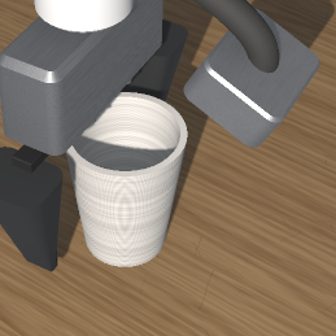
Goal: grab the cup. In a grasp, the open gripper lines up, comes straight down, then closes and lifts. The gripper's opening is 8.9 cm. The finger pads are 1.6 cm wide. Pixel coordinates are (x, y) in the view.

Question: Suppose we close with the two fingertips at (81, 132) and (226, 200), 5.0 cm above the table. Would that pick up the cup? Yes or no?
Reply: Yes
